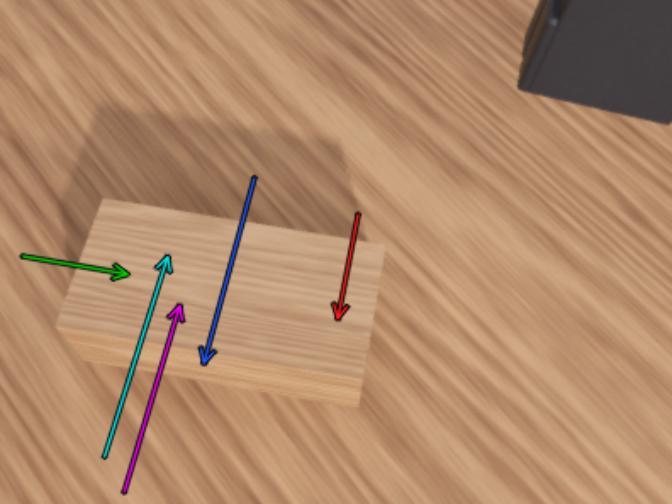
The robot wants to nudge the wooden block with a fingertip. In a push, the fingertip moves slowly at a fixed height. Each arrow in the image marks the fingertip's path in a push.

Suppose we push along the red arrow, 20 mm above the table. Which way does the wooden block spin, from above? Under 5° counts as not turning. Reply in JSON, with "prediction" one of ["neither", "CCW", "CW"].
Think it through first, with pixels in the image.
The push goes from [358, 214] to [337, 318].
In the image, it goes mostly down.
The center of mass is at [231, 303]. Projected to the push's height, it's at [229, 298].
The push's line passes right of the center of mass.
Pushing down, right of the center of mass, turns it clockwise.
Answer: {"prediction": "CW"}
